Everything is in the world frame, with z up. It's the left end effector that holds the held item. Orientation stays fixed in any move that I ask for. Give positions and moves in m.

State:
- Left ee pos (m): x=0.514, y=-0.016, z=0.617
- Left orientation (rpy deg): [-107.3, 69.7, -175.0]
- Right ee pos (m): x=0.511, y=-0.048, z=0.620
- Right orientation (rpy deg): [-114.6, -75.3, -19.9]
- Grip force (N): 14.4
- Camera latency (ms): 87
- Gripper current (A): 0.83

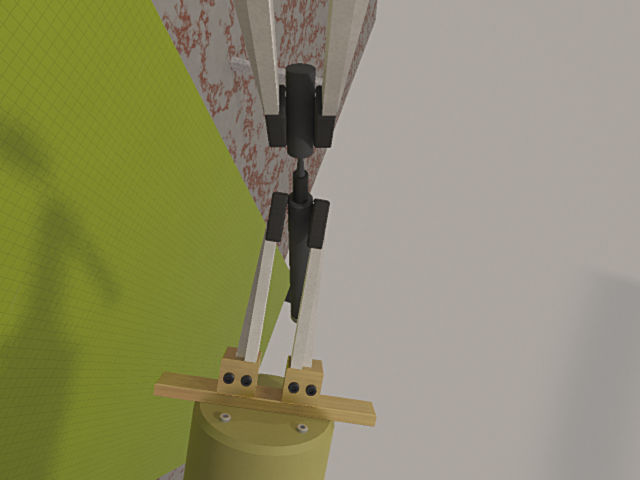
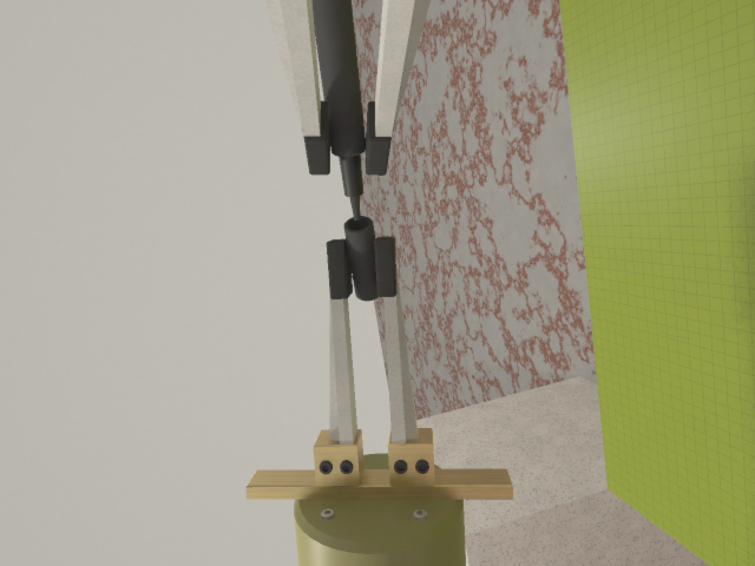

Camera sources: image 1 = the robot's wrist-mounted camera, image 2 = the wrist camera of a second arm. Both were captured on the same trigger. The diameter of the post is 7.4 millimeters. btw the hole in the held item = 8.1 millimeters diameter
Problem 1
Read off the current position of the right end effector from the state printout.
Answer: x=0.511, y=-0.048, z=0.620
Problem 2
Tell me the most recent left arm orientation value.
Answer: [-107.3, 69.7, -175.0]
